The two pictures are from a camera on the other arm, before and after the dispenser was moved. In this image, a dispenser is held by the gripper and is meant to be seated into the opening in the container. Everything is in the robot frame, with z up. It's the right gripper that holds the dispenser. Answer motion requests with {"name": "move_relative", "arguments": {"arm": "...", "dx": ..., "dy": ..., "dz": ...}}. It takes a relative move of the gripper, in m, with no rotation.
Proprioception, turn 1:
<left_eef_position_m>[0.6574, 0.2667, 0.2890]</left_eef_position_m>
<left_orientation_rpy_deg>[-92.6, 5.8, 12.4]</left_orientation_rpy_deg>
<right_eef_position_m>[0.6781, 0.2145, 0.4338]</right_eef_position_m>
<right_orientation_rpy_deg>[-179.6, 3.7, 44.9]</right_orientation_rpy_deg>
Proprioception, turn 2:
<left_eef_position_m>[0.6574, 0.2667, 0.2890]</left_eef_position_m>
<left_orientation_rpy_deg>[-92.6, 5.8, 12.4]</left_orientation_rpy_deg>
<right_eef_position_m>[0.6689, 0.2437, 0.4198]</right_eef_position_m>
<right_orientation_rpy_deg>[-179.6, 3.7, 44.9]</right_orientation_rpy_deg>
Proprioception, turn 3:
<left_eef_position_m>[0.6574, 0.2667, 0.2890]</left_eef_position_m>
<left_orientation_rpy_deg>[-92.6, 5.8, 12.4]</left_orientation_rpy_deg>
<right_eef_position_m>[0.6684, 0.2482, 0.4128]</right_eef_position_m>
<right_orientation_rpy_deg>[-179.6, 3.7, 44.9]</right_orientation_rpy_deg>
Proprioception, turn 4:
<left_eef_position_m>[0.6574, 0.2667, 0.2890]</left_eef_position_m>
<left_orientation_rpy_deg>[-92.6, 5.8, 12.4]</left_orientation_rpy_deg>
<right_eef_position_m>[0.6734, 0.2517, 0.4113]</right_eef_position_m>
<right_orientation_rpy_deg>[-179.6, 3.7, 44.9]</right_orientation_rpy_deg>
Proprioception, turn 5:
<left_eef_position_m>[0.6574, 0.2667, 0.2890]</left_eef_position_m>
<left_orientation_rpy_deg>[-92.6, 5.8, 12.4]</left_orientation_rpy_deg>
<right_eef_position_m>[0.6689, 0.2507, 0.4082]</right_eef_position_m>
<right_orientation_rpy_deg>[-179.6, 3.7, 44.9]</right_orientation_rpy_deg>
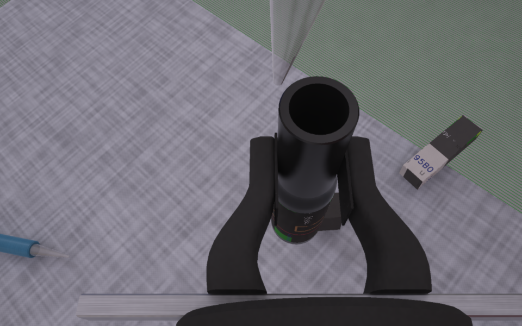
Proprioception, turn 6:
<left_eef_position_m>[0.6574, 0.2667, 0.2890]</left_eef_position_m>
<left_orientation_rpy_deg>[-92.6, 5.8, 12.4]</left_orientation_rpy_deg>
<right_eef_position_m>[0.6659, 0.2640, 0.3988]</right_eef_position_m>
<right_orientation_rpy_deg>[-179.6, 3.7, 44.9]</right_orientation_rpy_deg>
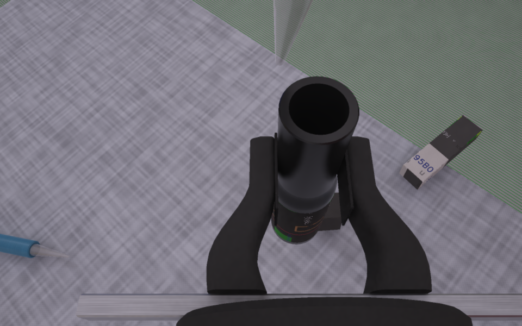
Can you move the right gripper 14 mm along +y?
{"name": "move_relative", "arguments": {"arm": "right", "dx": 0.0000, "dy": 0.0140, "dz": 0.0000}}
